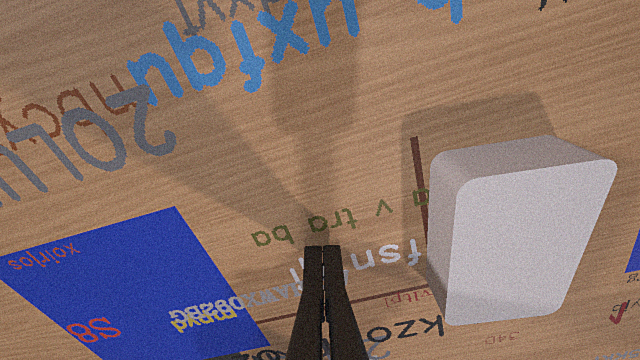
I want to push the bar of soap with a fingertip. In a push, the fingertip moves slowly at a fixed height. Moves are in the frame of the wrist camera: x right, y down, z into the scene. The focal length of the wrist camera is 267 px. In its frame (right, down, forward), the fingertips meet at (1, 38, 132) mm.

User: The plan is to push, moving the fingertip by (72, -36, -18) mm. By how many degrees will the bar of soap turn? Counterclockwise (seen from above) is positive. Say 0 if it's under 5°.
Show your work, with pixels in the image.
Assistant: The push goes from (322, 256) to (492, 183).
In the image, it goes mostly right.
The center of mass is at (498, 238). Projected to the push's height, it's at (491, 231).
The push's line passes above the center of mass.
Pushing right, above the center of mass, turns it clockwise.
Answer: -34

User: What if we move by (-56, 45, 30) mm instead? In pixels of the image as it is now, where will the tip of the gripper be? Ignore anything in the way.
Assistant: (229, 315)
